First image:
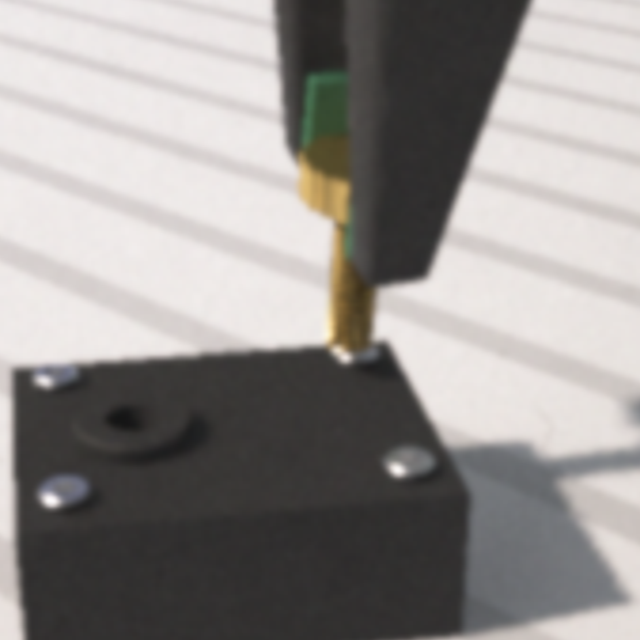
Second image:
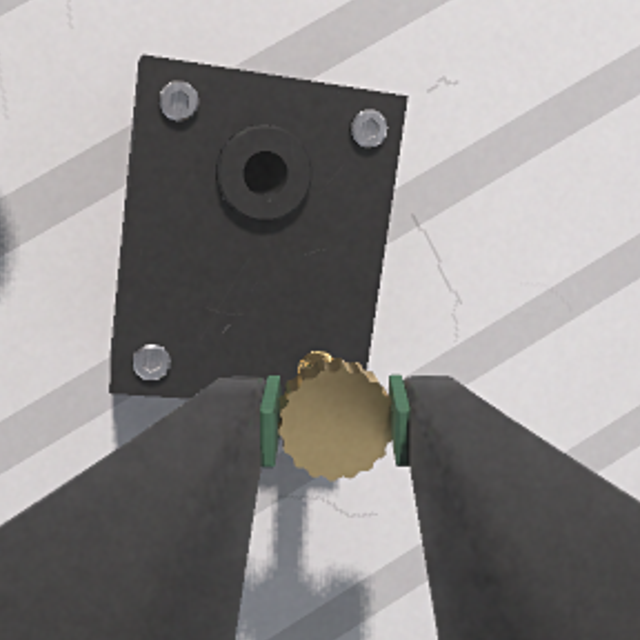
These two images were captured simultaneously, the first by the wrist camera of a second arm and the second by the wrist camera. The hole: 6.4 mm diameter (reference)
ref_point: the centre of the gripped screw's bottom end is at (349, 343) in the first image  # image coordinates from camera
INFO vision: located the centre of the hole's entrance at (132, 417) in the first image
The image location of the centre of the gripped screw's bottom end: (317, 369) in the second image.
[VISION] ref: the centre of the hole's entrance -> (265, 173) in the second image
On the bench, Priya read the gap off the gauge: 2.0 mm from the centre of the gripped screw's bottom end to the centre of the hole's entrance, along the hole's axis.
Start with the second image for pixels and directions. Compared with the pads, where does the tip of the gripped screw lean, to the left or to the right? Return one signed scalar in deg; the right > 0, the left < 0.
-7

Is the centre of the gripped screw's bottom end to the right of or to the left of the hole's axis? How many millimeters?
right, 7.0 mm

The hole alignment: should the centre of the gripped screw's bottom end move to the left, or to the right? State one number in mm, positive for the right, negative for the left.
-7.0

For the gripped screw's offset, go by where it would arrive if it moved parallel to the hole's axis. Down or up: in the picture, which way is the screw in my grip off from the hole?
down

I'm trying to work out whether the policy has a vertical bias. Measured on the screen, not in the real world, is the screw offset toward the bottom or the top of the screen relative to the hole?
Bottom

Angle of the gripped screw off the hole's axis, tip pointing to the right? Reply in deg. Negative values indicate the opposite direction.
+7
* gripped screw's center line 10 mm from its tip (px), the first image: (354, 271)
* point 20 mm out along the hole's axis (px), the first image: (125, 254)
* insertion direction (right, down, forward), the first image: [0.01, 0.90, 0.43]
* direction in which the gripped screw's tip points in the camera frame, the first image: [-0.03, 0.85, 0.53]
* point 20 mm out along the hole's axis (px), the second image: (292, 185)
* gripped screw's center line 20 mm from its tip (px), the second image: (333, 412)
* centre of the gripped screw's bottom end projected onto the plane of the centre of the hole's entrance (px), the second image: (314, 365)
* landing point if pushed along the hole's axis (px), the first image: (349, 357)

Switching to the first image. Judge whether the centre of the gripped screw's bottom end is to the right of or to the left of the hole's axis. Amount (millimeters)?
right, 25.5 mm

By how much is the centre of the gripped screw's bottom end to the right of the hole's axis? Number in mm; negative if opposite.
+25.5
